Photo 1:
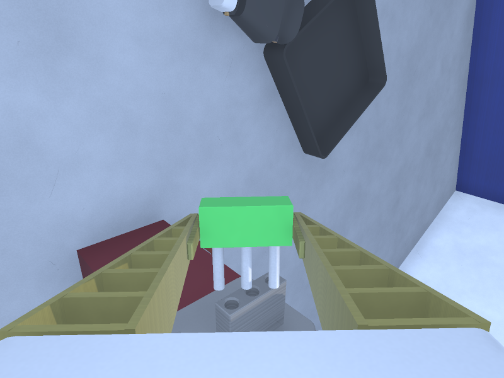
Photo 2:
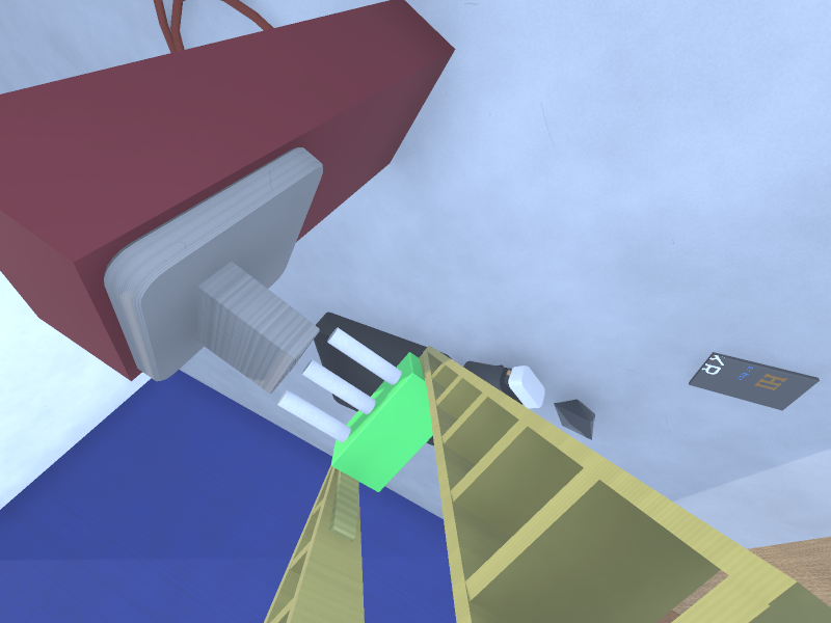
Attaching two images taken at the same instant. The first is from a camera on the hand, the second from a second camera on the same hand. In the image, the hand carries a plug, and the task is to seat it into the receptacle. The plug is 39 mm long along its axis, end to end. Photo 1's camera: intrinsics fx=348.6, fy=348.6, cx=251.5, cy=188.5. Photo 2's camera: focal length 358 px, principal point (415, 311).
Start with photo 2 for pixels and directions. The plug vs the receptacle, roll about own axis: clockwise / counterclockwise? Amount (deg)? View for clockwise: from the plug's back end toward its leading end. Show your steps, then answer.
Across its leading end, its midline runs from (278, 402) to (337, 328)
Matched to the receptacle, that would run from (292, 378) to (324, 351)
So it's rolled about 39° clockwise
Final answer: 39 degrees clockwise
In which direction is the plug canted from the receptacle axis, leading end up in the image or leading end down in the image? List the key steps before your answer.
Leading end at (306, 366)
30 mm back along its center line: (392, 421)
If it were straight, that would be at (391, 430)
The difference has a component of 8.3 px up in the image
At about 3.58 px/mm, that's 8.3 / 3.58 = 2.3 mm
Its back end leans asin(2.3 / 30) = 4° that way, so its leading end points down in the image
Final answer: down
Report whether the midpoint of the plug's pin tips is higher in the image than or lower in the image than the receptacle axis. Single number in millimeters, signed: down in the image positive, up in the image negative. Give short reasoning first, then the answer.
Leading end at (306, 366), receptacle at (293, 365)
Gap along the axis ≈ 3.1 mm
Pushed straight in, it lands at (297, 359)
Its miss has a component of 6.9 px up in the image
Scale that way ≈ 3.81 px/mm
Offset = 6.9 / 3.81 = 1.8 mm
Final answer: -1.8
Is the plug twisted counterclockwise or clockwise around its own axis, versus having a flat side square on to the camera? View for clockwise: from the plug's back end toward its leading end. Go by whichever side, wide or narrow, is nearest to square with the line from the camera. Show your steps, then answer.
Across its leading end, its midline runs from (278, 402) to (337, 328)
Square to the camera, that would run from (274, 412) to (336, 324)
So it's rolled about 29° counterclockwise
Final answer: counterclockwise
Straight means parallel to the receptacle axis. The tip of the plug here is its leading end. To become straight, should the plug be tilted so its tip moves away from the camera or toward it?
It should be tilted so its tip moves away from the camera.
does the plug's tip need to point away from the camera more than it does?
yes
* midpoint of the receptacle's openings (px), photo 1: (252, 290)
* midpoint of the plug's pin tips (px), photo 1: (246, 286)
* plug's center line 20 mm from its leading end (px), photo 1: (246, 244)
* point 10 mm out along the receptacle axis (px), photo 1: (252, 272)
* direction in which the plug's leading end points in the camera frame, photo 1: [0.01, 0.96, 0.27]
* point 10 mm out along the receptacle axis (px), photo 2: (322, 386)
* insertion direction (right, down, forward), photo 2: [-0.77, -0.63, -0.14]
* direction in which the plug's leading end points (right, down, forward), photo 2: [-0.77, -0.58, -0.27]
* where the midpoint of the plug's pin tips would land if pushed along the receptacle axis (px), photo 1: (246, 292)
